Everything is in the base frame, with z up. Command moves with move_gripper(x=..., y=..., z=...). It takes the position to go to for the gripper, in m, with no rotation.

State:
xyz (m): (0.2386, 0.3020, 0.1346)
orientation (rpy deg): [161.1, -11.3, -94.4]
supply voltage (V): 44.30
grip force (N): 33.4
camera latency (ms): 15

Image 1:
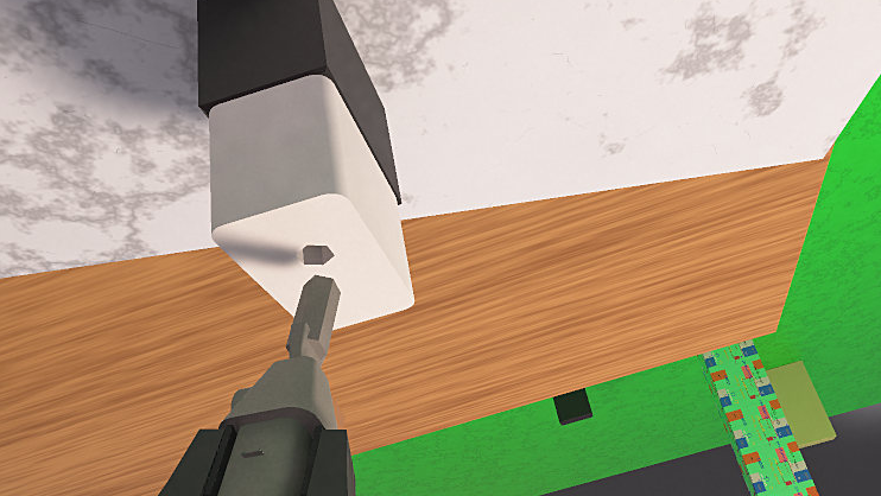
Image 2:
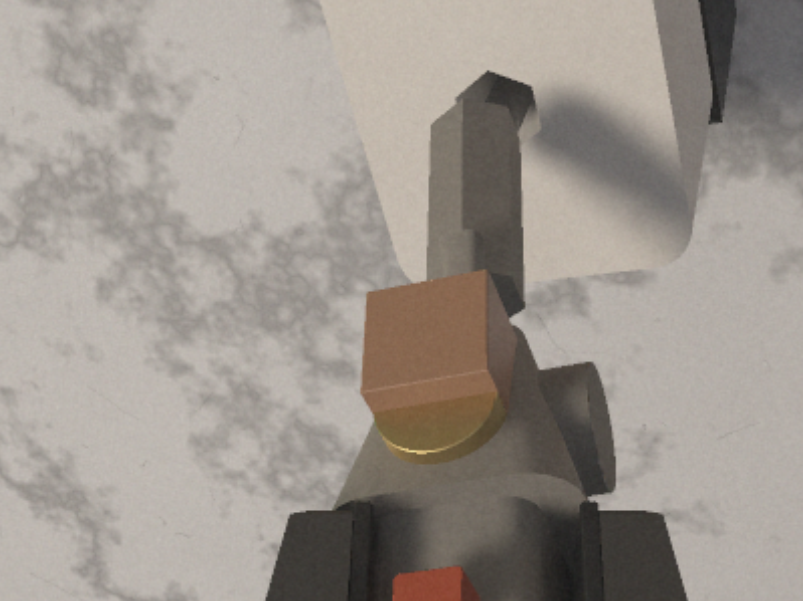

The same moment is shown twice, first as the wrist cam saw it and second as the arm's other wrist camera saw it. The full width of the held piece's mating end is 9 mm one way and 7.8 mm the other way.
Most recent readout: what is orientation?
[161.1, -11.3, -94.4]
